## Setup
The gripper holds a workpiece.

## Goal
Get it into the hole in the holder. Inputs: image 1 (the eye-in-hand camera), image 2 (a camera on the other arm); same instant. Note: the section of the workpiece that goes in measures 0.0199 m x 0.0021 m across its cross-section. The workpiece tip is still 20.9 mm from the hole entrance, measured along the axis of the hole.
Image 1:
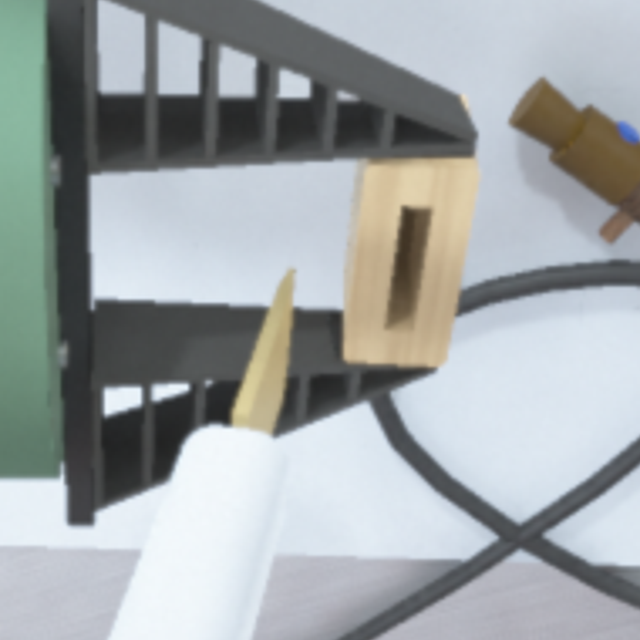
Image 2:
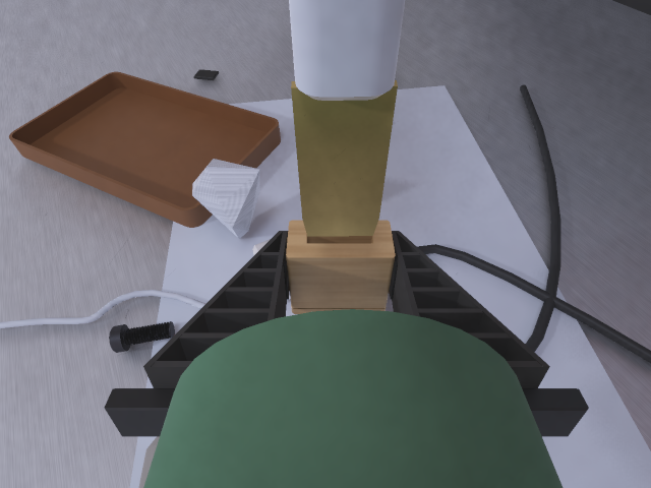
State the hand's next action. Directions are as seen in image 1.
Swing the workpiece's tail end 7 degrees right, pivoting on its leading end. Shift the workpiece 19.6 mm right and 3.0 mm away from the camera. Then slide it straight in.
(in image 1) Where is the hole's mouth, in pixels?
[407, 271]
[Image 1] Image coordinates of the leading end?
[287, 320]
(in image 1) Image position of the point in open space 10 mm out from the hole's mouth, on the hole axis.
[409, 299]
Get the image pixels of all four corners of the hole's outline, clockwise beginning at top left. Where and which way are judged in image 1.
[401, 205], [433, 207], [413, 332], [383, 330]
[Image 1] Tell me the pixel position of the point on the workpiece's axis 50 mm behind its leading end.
[230, 496]
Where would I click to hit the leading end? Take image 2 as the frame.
[340, 234]
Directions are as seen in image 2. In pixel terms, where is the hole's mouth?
[340, 238]
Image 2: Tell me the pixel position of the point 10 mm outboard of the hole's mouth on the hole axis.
[340, 216]
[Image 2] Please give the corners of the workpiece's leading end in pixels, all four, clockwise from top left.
[307, 233], [372, 232], [373, 235], [307, 236]
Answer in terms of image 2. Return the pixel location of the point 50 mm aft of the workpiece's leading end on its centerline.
[344, 60]
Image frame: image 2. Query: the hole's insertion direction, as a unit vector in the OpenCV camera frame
[0.00, 0.70, 0.72]
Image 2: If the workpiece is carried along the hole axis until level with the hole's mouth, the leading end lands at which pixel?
[338, 282]
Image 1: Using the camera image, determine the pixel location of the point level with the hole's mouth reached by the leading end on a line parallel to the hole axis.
[292, 260]
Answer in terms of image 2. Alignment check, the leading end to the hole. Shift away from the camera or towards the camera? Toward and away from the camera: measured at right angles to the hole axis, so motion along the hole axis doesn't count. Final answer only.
away
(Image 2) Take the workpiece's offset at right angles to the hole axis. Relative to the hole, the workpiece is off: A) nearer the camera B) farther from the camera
A
